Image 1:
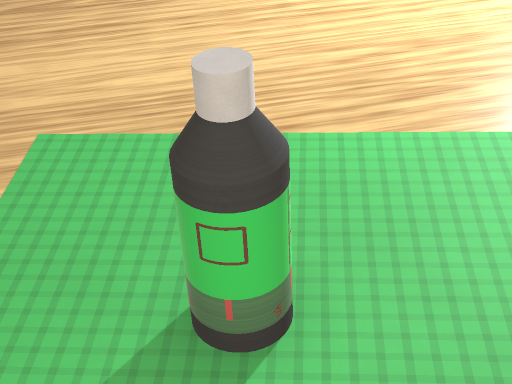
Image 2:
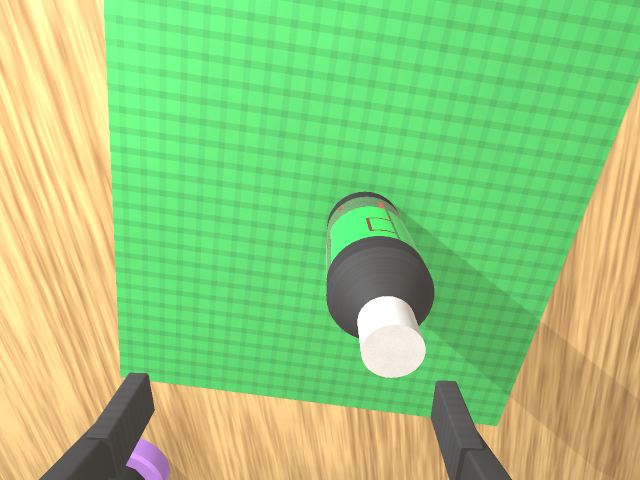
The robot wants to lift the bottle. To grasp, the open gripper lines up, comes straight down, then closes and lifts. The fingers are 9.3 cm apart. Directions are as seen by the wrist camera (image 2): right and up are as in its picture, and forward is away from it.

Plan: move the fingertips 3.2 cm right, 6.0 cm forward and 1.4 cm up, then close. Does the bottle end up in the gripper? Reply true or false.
true

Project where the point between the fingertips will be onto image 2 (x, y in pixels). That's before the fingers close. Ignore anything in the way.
(368, 317)
